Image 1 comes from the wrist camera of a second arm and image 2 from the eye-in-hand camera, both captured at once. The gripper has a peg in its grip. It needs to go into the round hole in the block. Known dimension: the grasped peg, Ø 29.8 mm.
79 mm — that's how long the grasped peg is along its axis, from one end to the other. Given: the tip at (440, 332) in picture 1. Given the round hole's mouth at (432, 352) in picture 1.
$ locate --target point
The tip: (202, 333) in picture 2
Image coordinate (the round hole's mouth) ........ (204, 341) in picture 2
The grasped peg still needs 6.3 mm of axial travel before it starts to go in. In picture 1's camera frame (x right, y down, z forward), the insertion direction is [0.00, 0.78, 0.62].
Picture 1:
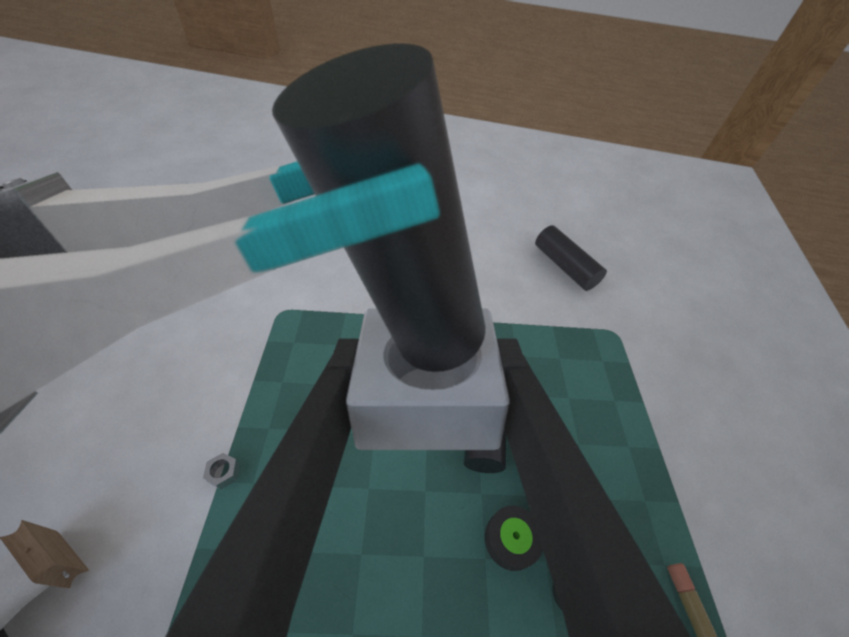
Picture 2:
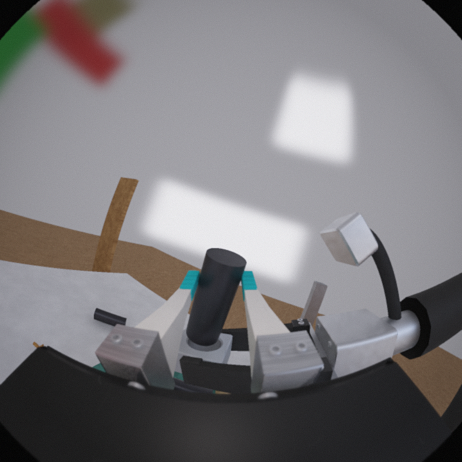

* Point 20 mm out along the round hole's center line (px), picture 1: (432, 304)
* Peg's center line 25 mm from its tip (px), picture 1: (422, 282)
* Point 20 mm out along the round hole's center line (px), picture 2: (205, 322)
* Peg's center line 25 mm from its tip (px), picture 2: (208, 313)
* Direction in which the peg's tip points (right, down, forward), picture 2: [-0.28, 0.93, 0.22]
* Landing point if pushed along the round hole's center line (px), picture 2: (202, 339)
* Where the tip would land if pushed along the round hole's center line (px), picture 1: (440, 346)
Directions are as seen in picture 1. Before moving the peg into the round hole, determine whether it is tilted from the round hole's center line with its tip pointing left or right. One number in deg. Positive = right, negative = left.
+13
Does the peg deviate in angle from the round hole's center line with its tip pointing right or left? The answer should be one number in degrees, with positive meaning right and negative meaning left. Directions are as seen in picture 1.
+13
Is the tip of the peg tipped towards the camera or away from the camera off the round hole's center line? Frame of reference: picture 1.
Away
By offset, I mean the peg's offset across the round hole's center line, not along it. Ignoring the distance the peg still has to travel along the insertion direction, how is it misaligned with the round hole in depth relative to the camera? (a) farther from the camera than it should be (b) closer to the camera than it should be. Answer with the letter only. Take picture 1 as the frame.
a
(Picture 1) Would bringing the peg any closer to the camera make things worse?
No
